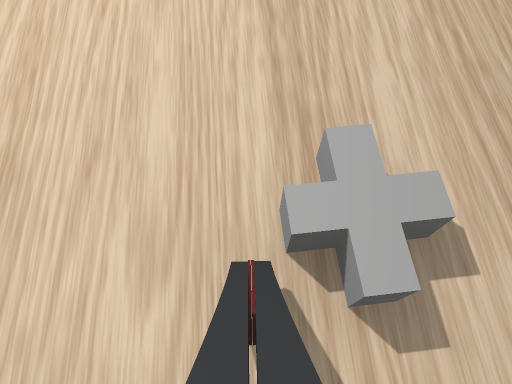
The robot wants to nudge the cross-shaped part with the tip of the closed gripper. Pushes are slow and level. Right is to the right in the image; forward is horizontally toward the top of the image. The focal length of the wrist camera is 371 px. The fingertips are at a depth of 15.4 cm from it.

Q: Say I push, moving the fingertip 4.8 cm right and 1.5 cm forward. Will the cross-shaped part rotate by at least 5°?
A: Yes.
